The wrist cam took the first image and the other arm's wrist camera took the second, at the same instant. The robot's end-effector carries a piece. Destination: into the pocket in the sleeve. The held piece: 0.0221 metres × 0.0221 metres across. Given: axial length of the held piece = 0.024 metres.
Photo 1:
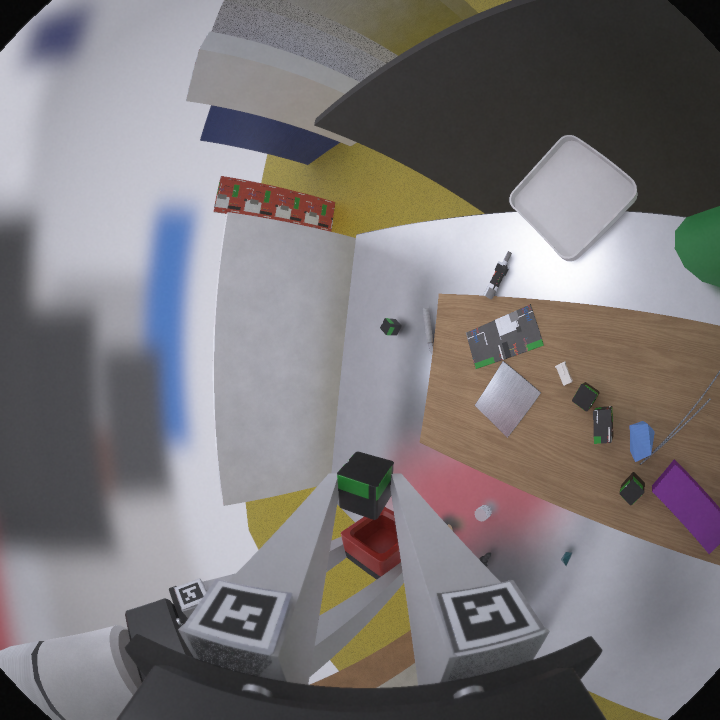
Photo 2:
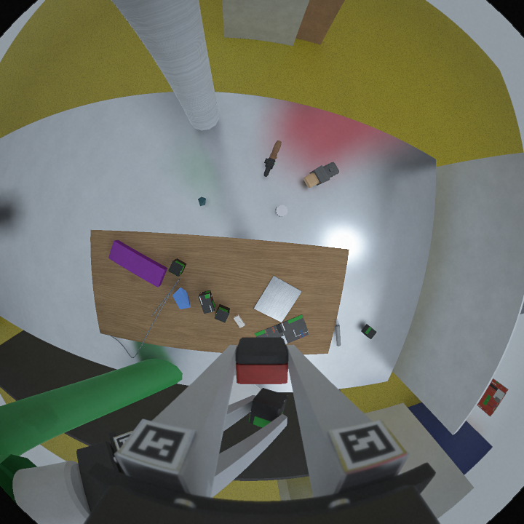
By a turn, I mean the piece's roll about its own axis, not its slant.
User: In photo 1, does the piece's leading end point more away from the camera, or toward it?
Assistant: away

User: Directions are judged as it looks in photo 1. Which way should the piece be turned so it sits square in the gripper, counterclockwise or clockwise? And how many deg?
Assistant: counterclockwise, 26°
